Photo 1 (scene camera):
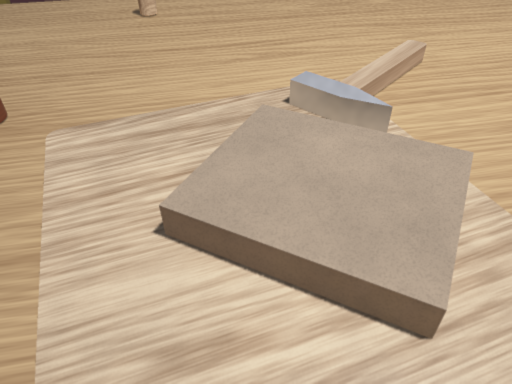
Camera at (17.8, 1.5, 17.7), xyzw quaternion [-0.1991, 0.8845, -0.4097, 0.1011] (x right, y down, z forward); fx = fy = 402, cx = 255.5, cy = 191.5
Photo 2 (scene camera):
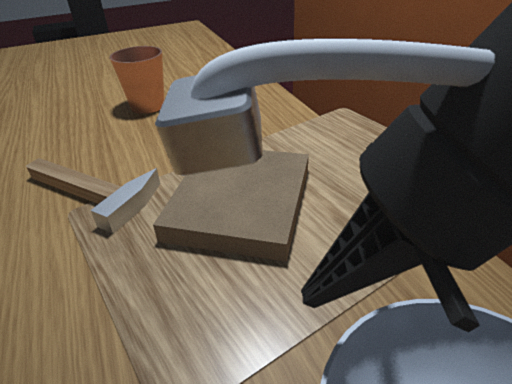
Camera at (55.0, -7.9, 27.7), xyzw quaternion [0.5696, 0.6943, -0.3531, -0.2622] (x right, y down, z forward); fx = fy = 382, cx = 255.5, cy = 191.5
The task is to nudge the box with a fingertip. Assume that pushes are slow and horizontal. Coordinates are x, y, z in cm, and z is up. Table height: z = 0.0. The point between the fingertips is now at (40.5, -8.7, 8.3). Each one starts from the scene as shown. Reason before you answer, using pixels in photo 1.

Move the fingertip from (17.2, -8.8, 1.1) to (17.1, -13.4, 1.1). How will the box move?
Center of mass: (325, 191)
Path: (377, 348) to (400, 273)
Looking along the push, its line passes 5.6 cm right of the center of mass.
Pushing on the right turns it counterclockwise.
Answer: It slides, and turns counterclockwise by about 10° (seen from above).

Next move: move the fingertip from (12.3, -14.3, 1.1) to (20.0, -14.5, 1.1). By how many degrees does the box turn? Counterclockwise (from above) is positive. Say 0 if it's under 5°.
Center of mass: (325, 191)
Path: (503, 293) to (349, 241)
Looking along the push, its line passes 3.4 cm left of the center of mass.
Pushing on the left turns it clockwise.
Answer: -16

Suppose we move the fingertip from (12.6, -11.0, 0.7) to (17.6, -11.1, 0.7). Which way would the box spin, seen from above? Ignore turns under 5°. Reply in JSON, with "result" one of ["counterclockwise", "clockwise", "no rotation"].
Center of mass: (325, 191)
Path: (490, 351) to (377, 308)
Looking along the push, its line passes 6.7 cm left of the center of mass.
Pushing on the left turns it clockwise.
Answer: {"result": "clockwise"}
